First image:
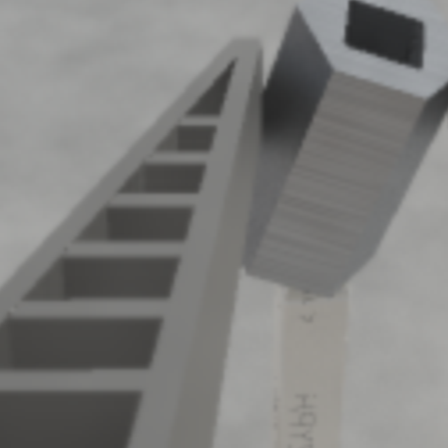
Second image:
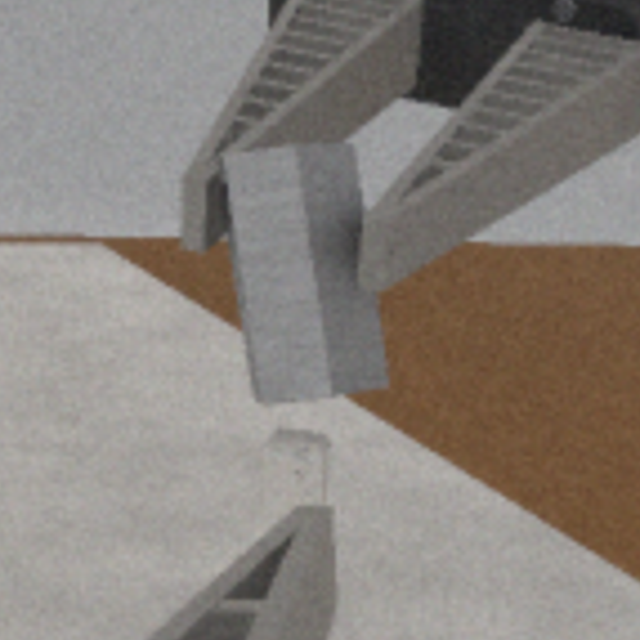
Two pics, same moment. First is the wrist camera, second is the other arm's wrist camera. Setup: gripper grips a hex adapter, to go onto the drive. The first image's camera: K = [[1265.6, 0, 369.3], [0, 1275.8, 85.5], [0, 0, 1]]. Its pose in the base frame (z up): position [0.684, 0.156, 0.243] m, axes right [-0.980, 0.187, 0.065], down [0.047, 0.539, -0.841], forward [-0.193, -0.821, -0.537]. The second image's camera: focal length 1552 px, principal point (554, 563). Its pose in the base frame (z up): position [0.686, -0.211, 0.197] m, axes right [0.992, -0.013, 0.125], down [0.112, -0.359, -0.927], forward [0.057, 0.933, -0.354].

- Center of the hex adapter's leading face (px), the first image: (295, 235)
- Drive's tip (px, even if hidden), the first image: (313, 266)
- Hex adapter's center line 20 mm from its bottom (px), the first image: (342, 131)
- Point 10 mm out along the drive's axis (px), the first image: (316, 210)
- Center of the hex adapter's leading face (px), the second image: (321, 394)
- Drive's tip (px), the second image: (298, 435)
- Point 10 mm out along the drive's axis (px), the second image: (303, 372)
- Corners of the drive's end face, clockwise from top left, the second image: (277, 425), (327, 431), (320, 445), (269, 439)
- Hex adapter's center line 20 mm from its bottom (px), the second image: (301, 262)
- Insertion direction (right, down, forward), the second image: [-0.13, 0.93, 0.35]
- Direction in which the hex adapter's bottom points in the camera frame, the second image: [0.12, 0.97, 0.20]
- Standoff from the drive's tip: 7 mm
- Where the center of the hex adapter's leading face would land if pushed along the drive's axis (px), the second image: (318, 435)
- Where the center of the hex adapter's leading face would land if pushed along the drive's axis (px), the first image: (294, 273)

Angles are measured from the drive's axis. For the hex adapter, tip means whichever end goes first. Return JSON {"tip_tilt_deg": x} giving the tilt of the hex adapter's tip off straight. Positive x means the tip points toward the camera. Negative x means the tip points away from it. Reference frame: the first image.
{"tip_tilt_deg": -7}

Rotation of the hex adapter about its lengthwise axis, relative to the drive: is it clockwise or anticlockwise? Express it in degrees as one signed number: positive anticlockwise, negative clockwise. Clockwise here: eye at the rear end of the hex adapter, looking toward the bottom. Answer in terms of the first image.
-13

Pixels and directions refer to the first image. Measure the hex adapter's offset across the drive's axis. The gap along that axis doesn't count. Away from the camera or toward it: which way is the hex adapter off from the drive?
toward

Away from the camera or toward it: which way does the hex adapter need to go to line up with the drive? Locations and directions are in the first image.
away

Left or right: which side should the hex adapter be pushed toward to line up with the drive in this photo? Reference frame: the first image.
right

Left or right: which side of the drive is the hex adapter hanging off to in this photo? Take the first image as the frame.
left

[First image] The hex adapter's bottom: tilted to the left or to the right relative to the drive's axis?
Left

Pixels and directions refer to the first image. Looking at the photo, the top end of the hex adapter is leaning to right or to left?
right

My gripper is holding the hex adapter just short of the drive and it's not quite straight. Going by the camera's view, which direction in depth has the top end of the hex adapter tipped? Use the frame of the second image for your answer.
Away from the camera

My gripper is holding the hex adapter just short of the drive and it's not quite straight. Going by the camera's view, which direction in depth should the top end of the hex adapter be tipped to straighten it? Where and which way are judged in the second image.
Toward the camera

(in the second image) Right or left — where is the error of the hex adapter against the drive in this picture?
Right

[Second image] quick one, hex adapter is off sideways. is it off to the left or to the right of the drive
to the right
